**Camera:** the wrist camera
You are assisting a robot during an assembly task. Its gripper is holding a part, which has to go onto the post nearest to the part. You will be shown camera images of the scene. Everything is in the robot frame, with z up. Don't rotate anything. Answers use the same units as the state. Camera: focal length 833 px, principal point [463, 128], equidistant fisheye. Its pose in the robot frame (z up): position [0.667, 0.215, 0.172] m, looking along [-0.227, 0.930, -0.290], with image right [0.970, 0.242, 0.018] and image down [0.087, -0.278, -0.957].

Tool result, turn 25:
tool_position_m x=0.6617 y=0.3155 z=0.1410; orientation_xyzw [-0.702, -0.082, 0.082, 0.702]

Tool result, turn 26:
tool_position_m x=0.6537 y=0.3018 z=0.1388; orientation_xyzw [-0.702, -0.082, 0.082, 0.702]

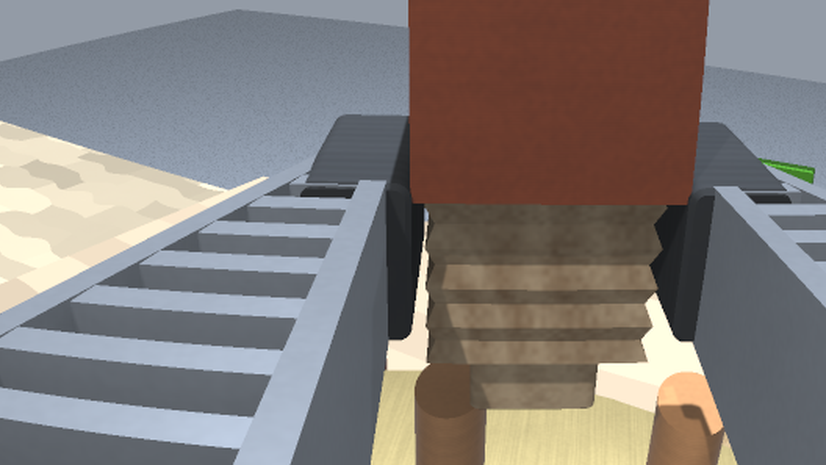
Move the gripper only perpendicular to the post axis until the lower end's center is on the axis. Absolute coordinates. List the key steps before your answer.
Now at x=0.6537 y=0.3018 z=0.1388
Move by x=-0.0093 y=-0.0003 z=0.0000
x: 0.6537 - 0.0093 = 0.6444
y: 0.3018 - 0.0003 = 0.3015
z: 0.1388 + 0.0000 = 0.1388
Answer: x=0.6444 y=0.3015 z=0.1388
